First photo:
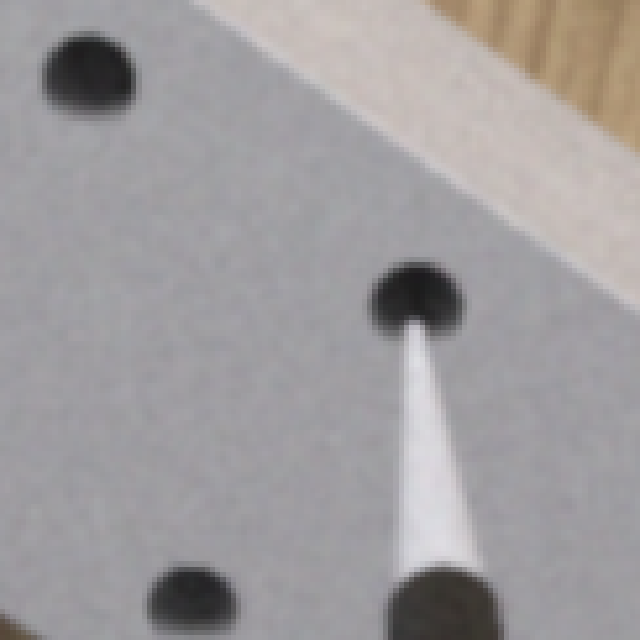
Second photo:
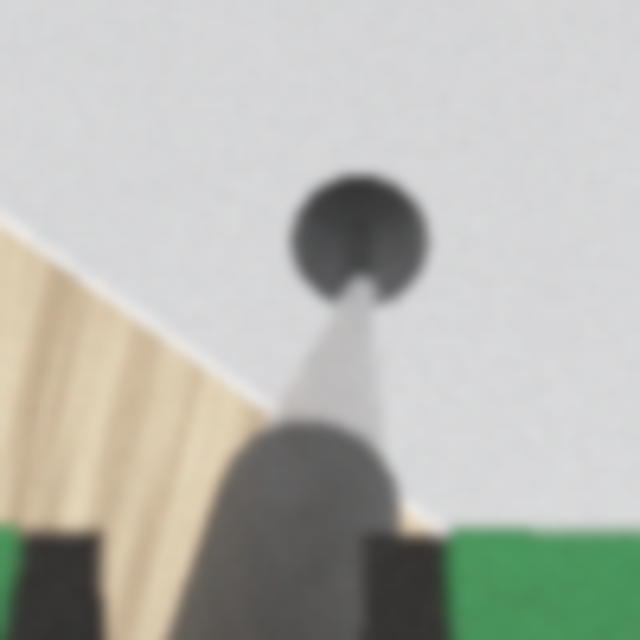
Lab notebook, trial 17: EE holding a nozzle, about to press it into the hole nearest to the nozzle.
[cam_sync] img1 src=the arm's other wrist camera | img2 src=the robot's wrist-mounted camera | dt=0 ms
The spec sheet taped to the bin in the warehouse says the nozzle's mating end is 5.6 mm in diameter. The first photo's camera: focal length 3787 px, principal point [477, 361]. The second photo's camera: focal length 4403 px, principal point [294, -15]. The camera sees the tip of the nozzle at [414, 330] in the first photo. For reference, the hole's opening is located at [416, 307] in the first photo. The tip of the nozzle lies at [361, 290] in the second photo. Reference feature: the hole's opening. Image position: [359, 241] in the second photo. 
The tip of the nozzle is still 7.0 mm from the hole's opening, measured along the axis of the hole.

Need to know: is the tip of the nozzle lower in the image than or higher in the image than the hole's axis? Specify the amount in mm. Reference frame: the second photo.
0.4 mm lower
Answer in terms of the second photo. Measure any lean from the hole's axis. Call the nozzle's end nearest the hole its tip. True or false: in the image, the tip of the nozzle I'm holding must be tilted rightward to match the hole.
False
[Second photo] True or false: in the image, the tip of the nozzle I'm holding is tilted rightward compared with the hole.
True
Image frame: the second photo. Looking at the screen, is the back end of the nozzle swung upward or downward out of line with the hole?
upward
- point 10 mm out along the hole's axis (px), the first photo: [414, 347]
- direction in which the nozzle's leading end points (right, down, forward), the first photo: [-0.05, -0.38, 0.93]
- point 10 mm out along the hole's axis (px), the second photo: [361, 300]
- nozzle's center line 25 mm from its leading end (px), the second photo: [334, 402]
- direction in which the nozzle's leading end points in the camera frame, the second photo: [0.06, -0.10, 0.99]
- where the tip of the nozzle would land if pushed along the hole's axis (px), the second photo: [360, 249]
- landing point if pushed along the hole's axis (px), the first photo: [416, 302]
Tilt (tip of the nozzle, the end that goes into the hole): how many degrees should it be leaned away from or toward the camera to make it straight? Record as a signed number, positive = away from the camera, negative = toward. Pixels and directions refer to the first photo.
5°
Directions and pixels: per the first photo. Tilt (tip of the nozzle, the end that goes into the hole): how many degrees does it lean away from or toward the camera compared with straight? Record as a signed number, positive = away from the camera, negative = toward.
-5°
